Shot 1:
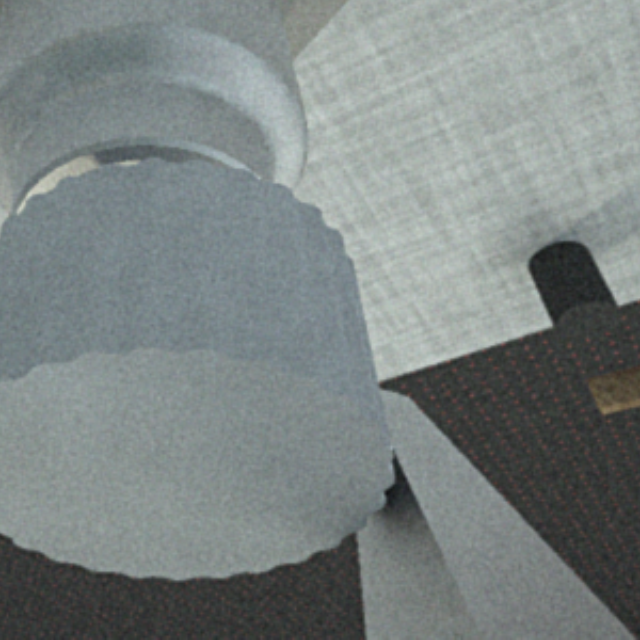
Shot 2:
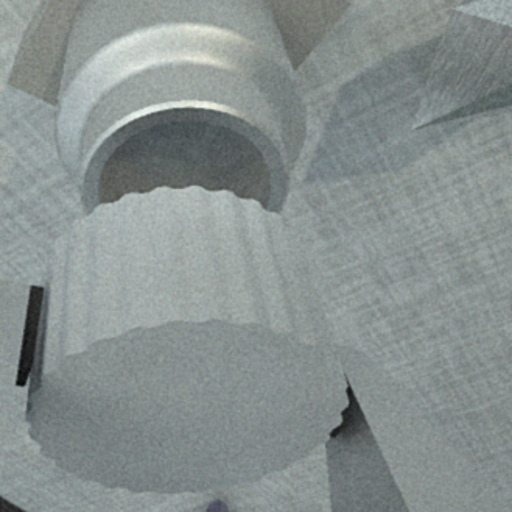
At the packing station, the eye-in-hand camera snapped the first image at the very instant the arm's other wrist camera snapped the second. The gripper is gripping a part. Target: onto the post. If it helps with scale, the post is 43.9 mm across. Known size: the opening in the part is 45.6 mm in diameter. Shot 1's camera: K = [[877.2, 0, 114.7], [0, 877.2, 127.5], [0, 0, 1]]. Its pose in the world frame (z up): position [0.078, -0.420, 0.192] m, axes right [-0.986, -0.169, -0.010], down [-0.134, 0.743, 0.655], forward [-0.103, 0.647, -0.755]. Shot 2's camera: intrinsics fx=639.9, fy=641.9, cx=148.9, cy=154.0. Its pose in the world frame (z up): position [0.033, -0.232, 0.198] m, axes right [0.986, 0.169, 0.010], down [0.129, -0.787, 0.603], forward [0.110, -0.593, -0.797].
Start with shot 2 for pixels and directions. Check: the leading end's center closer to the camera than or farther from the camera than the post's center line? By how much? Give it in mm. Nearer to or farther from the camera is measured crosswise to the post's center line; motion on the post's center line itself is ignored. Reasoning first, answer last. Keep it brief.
Shot 2: leading end at (174, 286), post at (184, 192)
Shot 1: leading end at (167, 295), post at (144, 242)
Let g be the gap along the axis, d the offset away from shot 2's camera, and s the offset to the right in shot 2
s ≈ -3.4 mm
In shot 2 it looks 17.8 mm out along the axis: 0.65 g + 0.76 d + 0.01 s = 17.8
In shot 1 it looks 7.4 mm out along the axis: 0.75 g - 0.66 d + 0.03 s = 7.4
Solving: g = 17.5 mm, d = 8.5 mm
=> 8.5 mm farther
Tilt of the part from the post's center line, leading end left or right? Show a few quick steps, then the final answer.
Leading end at (174, 286)
20 mm back along its center line: (183, 378)
If it were straight, that would be at (179, 377)
The difference has a component of 4.4 px right
At about 5.91 px/mm, that's 4.4 / 5.91 = 0.7 mm
Its rear end leans asin(0.7 / 20) = 2° that way, so its leading end points left
=> left
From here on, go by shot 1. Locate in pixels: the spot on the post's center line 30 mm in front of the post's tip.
(147, 409)
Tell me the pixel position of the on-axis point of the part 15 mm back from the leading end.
(166, 388)
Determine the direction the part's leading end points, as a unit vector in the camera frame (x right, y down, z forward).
[0.05, -0.64, 0.77]
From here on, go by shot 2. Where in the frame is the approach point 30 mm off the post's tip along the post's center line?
(194, 307)
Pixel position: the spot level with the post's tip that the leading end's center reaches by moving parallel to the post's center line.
(170, 223)
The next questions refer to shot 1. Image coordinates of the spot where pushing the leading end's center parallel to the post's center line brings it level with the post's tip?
(163, 204)
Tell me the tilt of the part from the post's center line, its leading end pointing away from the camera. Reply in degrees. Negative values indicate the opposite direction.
+1
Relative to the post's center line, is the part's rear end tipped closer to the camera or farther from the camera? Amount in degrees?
1° closer
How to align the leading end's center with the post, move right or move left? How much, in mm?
3.1 mm left
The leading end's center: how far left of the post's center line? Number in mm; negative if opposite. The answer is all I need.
-3.1
